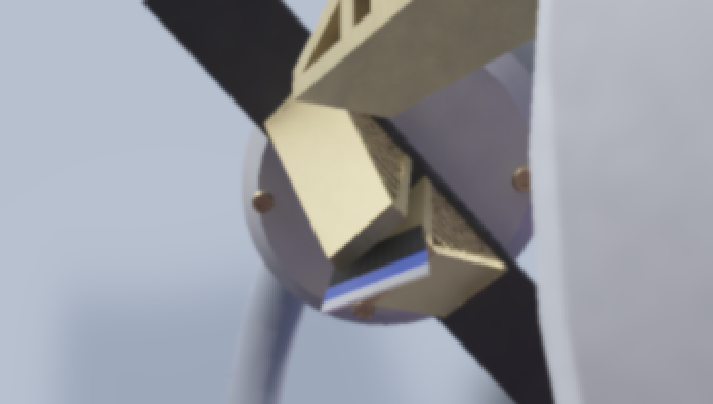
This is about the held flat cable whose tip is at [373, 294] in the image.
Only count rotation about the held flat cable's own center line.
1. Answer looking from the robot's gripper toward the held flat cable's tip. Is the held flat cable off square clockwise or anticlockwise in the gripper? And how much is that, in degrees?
20° anticlockwise
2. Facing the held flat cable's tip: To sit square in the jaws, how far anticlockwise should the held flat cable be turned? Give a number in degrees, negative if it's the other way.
20
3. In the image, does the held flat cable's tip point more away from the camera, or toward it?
toward
